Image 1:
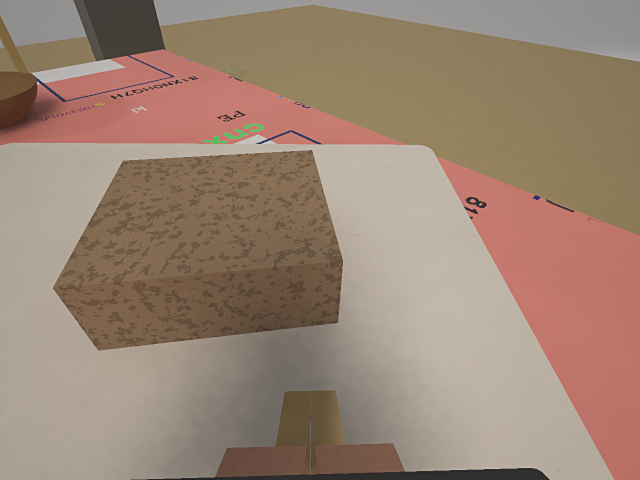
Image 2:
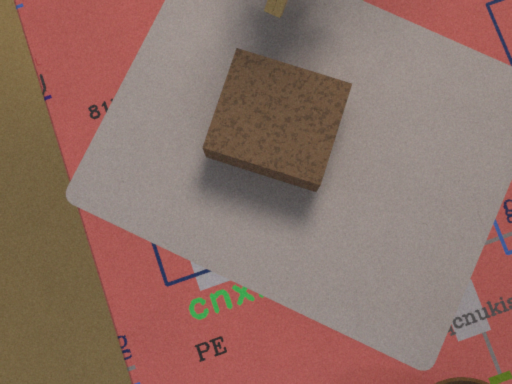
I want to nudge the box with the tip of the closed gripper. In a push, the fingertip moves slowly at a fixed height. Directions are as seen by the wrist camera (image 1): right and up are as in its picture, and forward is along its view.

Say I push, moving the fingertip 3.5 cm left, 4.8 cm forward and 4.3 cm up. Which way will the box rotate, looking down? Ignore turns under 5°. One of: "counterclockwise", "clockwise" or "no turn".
no turn
